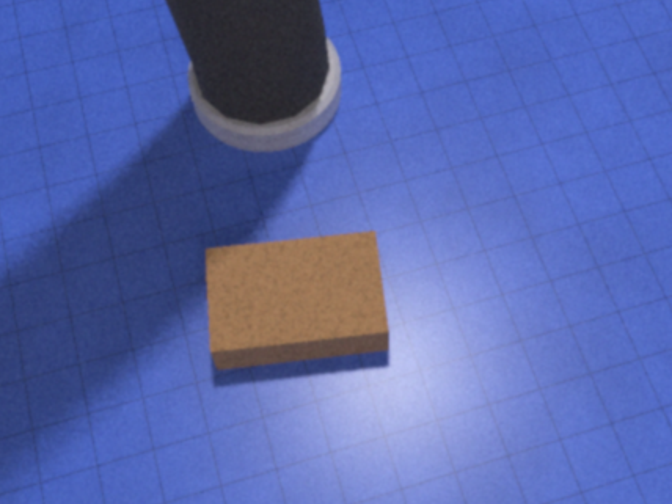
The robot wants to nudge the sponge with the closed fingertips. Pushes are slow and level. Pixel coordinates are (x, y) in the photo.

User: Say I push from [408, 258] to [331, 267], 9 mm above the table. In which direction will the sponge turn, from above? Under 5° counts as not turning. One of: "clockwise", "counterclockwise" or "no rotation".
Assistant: counterclockwise

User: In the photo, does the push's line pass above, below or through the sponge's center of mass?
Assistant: Above it

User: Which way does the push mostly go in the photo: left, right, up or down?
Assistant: left
